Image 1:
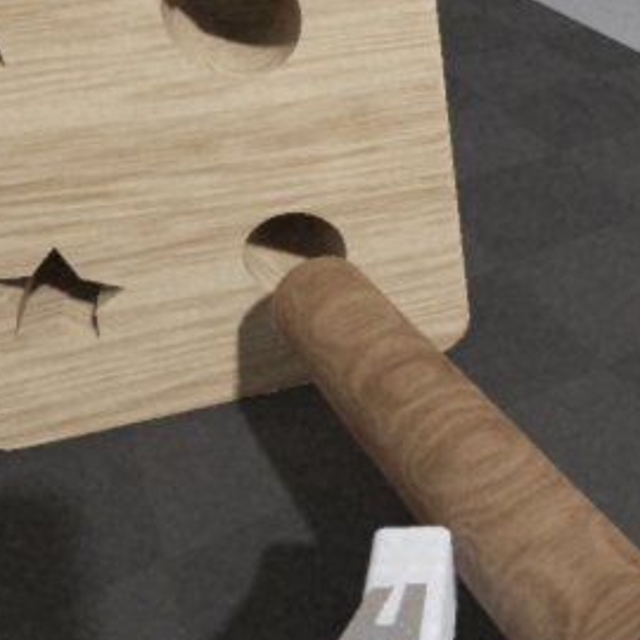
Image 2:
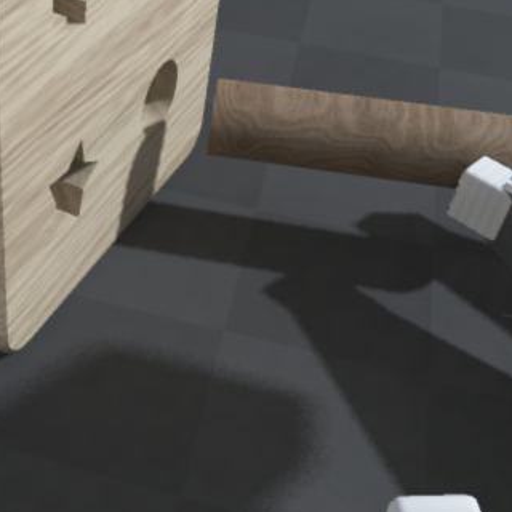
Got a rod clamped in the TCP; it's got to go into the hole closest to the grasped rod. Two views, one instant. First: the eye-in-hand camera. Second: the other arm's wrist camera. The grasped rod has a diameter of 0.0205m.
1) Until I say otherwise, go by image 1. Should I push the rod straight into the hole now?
No. Swing the rod's tail end 18° left and 3° away from the camera, pivoting on its tip. Shift the rod 3.2 mm left and 2.2 mm toward the camera. Then push it straight in.
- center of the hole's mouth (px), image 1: [295, 256]
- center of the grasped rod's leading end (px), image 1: [319, 301]
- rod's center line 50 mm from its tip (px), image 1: [445, 446]
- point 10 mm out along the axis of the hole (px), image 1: [299, 282]
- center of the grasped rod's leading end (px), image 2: [213, 116]
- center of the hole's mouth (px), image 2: [160, 97]
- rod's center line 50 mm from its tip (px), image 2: [403, 142]
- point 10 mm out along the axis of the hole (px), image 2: [193, 109]
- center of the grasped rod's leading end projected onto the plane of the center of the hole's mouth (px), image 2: [164, 100]
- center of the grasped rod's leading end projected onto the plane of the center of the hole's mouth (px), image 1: [312, 262]
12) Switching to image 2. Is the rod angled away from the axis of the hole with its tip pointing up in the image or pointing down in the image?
down
